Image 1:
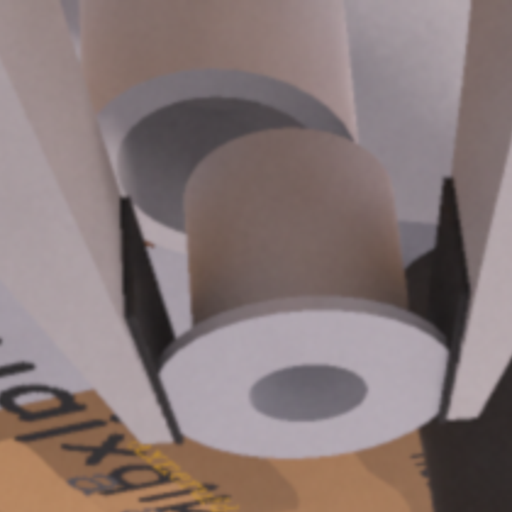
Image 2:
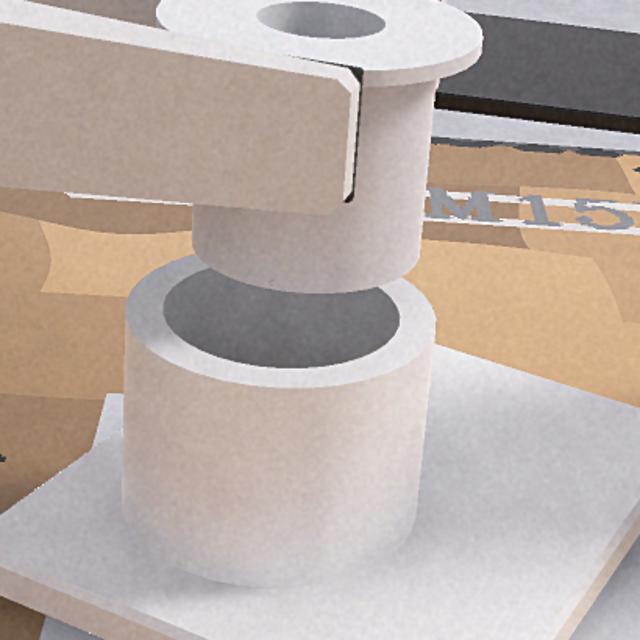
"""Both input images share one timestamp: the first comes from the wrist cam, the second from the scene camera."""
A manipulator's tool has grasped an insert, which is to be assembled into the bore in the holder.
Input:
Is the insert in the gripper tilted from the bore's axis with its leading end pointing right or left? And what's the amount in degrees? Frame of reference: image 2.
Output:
0°
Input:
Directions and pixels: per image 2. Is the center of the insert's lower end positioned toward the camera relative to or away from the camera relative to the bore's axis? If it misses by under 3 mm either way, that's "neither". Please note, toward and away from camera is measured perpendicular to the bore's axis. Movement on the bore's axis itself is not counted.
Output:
Away
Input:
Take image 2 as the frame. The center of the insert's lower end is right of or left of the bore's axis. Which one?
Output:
Right
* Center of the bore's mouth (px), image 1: (224, 175)
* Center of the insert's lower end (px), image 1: (290, 204)
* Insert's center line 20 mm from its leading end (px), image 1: (301, 324)
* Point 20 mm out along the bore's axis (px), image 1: (231, 294)
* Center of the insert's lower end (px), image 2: (306, 243)
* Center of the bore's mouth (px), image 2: (282, 310)
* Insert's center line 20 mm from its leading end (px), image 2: (315, 101)
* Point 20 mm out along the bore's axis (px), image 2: (291, 167)
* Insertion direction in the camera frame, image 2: [-0.10, 0.91, 0.40]
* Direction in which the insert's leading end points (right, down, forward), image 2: [-0.09, 0.92, 0.38]
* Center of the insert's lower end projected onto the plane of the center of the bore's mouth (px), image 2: (304, 281)
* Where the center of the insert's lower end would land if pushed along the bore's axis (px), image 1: (287, 172)
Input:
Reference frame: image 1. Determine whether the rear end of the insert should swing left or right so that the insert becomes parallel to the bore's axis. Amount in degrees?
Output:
1° left
